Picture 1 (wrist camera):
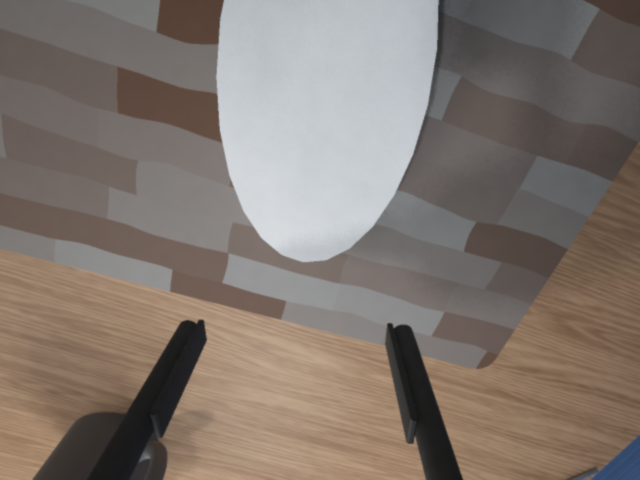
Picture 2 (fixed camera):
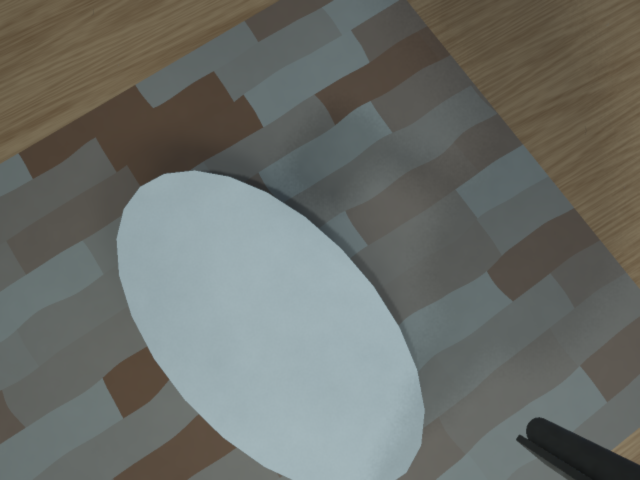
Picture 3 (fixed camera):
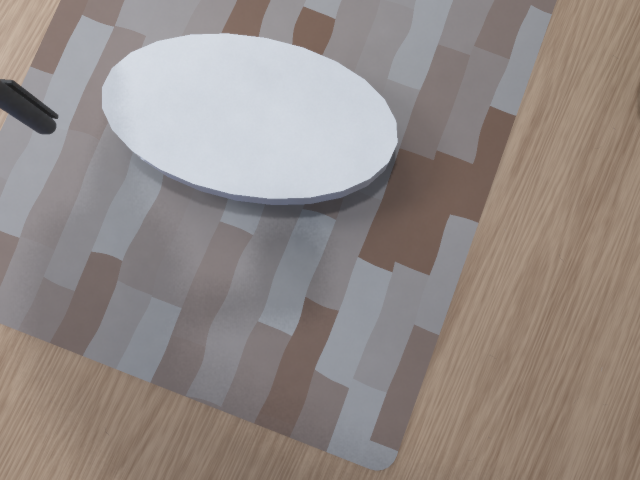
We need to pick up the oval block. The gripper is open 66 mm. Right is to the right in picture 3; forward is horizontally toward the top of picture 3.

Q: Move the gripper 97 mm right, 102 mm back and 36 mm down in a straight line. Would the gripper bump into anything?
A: No
